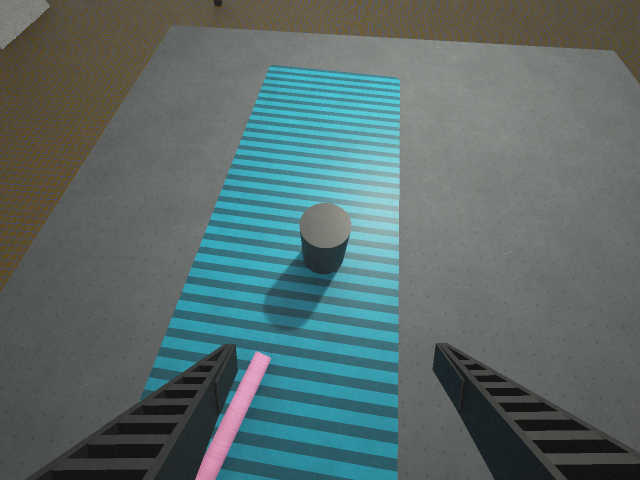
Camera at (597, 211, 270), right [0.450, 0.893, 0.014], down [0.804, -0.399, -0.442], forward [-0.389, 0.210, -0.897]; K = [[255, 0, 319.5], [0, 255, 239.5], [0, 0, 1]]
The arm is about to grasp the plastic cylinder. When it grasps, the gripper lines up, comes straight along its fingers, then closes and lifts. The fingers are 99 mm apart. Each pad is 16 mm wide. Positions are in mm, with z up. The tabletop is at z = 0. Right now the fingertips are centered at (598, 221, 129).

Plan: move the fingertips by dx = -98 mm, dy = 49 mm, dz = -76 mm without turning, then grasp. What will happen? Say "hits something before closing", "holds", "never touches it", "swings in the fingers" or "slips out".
holds

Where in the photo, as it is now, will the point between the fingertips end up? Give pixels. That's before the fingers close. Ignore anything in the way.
(326, 233)

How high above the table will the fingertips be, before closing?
53 mm
